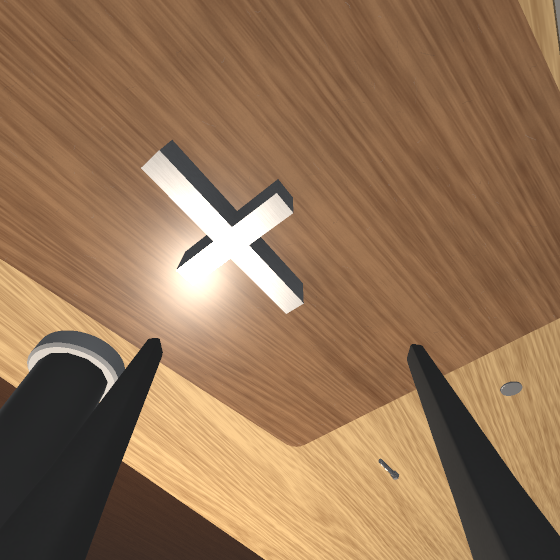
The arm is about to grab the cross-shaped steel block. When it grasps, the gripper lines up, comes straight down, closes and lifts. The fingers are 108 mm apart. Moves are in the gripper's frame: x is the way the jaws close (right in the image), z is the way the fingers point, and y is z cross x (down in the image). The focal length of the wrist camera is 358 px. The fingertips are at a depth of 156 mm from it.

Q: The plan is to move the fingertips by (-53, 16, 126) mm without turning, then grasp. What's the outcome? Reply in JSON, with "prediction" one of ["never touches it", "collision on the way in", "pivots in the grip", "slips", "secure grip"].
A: {"prediction": "secure grip"}

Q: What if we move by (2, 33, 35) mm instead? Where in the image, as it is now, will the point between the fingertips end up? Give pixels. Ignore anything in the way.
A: (288, 346)

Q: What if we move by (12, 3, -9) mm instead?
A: (311, 371)

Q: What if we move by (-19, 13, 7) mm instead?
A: (243, 357)

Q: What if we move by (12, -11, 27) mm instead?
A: (311, 293)

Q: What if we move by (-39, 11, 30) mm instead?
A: (211, 321)

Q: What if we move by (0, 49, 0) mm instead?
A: (282, 418)

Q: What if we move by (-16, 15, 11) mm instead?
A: (251, 354)
